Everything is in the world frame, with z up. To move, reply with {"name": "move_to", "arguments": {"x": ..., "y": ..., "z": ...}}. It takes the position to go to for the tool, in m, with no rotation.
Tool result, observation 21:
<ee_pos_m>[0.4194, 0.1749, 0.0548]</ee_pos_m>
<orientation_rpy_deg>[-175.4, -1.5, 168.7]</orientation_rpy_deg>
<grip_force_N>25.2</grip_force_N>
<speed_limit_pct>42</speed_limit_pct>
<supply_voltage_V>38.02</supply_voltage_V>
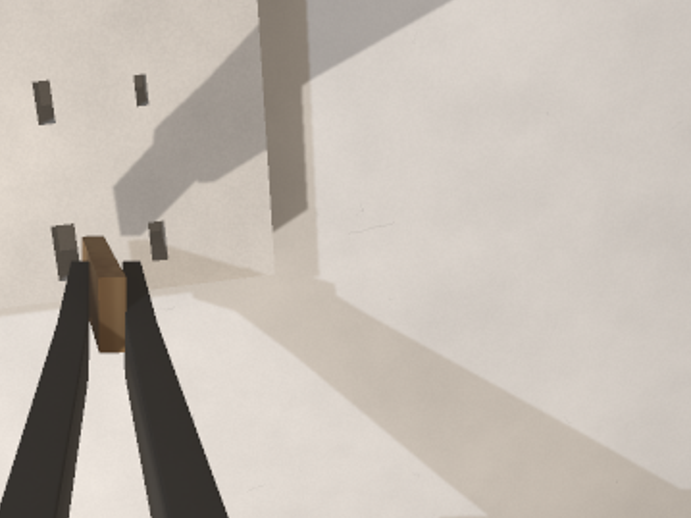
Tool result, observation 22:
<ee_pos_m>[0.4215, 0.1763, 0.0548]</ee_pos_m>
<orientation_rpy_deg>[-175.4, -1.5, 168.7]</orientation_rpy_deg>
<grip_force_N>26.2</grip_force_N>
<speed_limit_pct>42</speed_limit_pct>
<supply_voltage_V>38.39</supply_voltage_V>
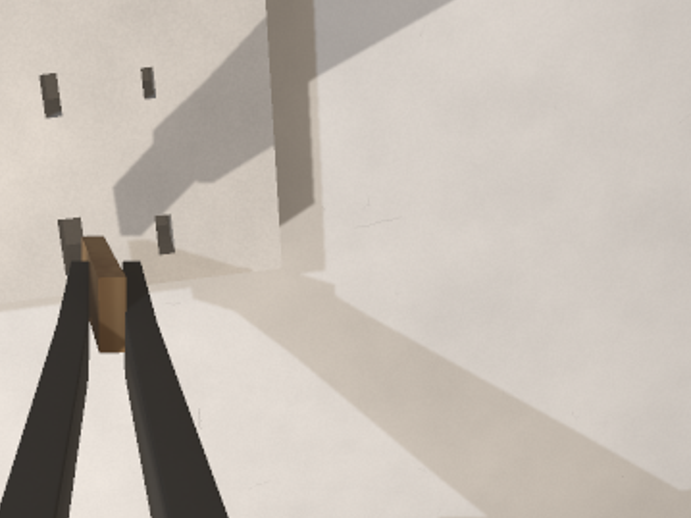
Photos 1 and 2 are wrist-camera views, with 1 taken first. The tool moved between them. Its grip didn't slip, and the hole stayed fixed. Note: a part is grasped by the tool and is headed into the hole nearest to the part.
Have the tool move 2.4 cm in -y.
{"name": "move_to", "arguments": {"x": 0.4215, "y": 0.1523, "z": 0.0548}}
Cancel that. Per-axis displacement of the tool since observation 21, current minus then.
[0.0021, 0.0014, 0.0000]
